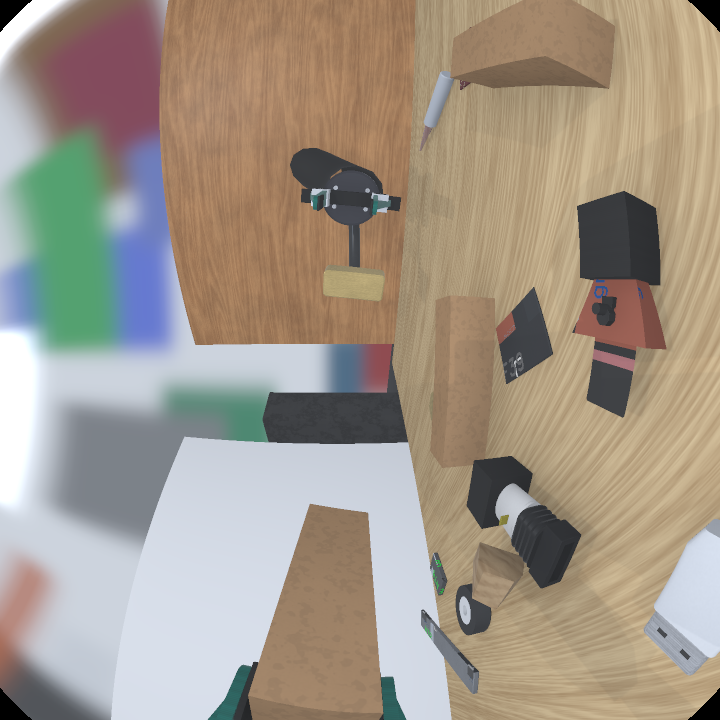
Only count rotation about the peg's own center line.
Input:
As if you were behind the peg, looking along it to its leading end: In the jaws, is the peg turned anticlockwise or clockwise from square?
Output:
clockwise
